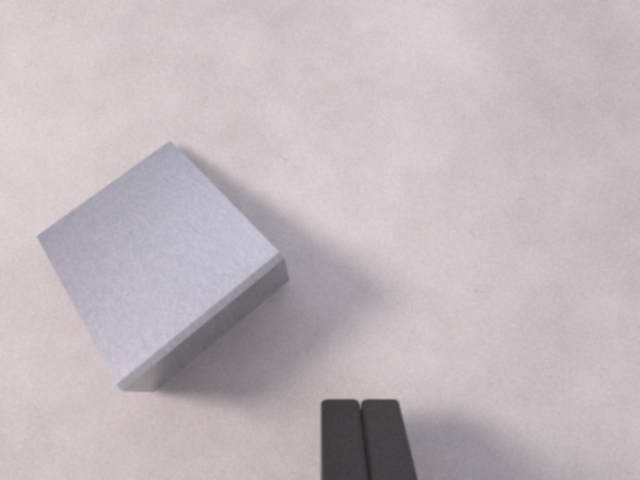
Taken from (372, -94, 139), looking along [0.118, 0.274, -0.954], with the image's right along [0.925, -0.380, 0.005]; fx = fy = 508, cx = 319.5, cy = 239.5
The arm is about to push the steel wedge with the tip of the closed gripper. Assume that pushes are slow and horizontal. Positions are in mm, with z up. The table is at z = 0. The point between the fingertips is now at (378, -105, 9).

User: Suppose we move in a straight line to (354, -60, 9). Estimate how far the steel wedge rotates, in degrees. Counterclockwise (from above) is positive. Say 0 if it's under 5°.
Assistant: 0

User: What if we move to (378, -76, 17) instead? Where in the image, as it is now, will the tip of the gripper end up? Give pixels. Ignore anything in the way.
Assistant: (312, 315)

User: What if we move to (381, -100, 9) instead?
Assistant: (361, 406)
